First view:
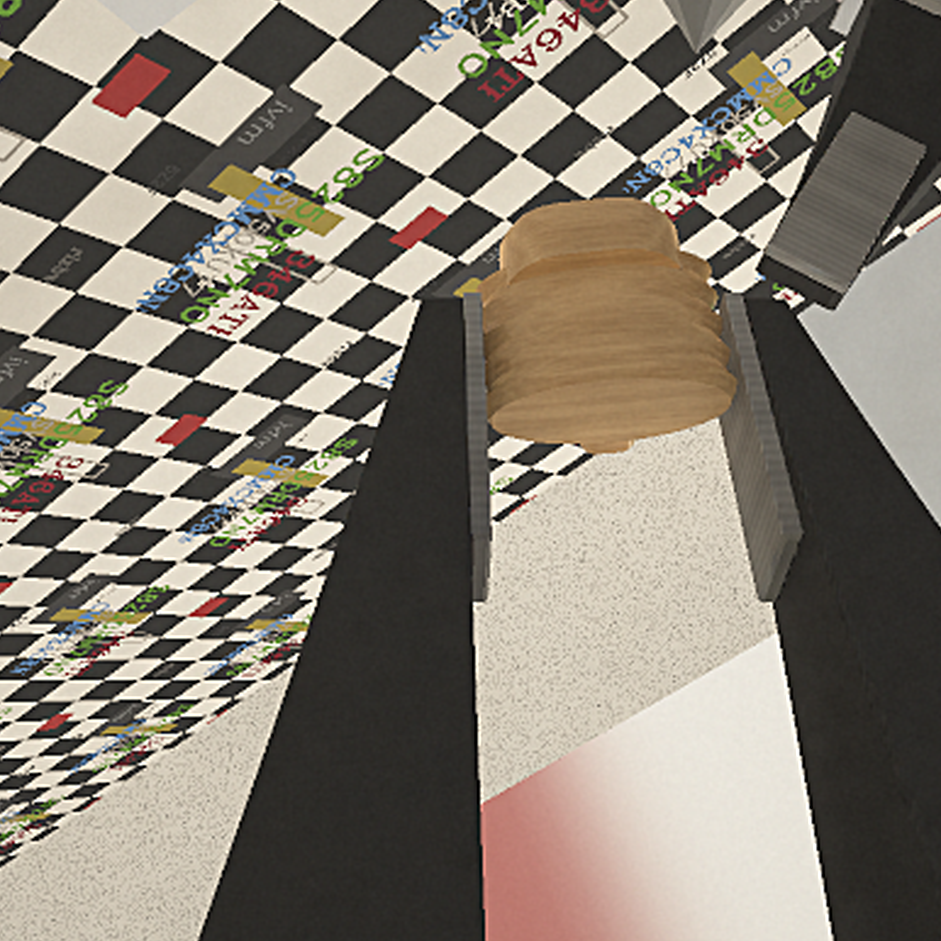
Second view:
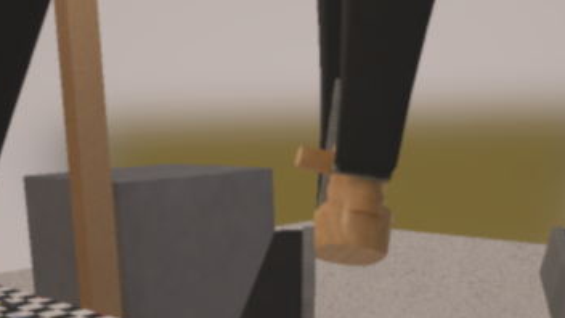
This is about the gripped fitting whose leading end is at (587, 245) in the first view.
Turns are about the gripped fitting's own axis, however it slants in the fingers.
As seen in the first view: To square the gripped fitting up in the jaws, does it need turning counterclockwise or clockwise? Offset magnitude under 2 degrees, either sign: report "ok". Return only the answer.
Clockwise
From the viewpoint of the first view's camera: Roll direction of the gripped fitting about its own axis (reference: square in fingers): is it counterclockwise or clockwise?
Counterclockwise
